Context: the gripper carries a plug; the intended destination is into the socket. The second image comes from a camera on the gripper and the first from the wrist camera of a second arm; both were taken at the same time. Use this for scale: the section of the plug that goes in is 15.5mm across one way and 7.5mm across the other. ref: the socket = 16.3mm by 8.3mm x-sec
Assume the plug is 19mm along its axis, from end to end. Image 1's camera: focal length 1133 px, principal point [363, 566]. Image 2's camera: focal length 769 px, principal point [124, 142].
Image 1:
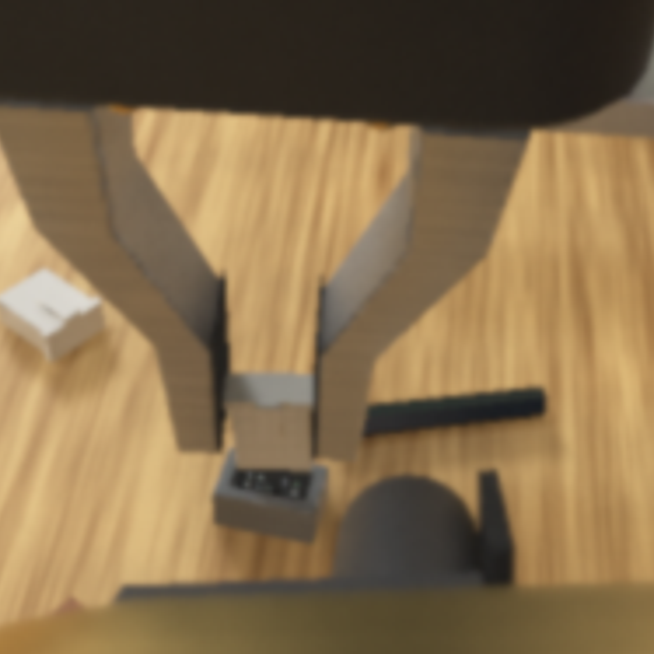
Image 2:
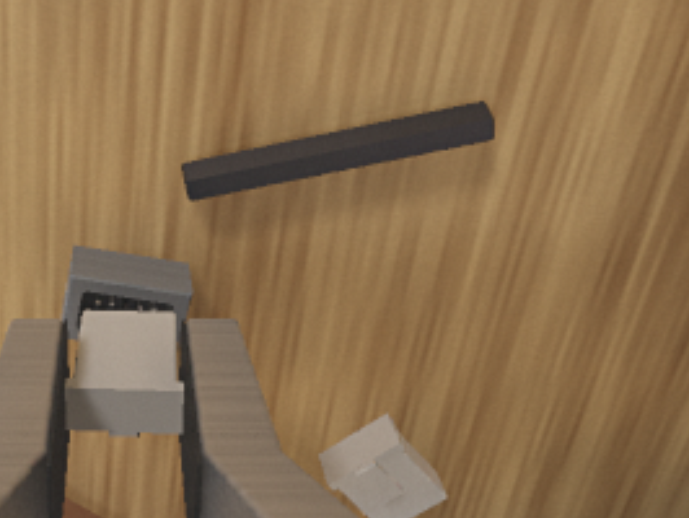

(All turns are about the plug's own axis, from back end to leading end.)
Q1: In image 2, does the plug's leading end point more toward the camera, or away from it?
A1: away
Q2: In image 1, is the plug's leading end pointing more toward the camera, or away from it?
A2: away
